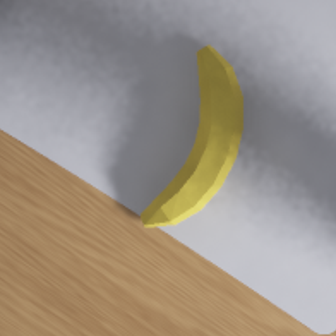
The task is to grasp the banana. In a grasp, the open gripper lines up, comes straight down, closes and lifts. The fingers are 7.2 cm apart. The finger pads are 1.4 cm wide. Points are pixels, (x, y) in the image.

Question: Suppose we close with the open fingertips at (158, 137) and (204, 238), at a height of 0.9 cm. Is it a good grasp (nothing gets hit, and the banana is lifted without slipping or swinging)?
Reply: Yes
